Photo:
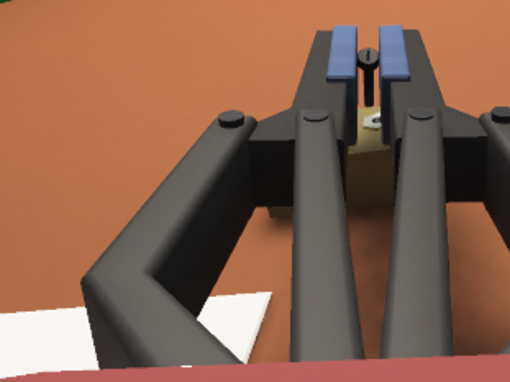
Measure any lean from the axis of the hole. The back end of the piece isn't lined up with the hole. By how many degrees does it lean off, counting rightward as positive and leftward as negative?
+6°
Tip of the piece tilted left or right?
Left
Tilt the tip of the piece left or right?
Right
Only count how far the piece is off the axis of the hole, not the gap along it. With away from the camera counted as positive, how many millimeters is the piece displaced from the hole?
2.6 mm
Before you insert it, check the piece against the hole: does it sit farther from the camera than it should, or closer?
Farther
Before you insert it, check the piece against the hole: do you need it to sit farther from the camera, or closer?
Closer
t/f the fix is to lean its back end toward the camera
false
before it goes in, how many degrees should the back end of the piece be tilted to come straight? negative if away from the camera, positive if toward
-31°
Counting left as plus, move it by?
-1.6 mm
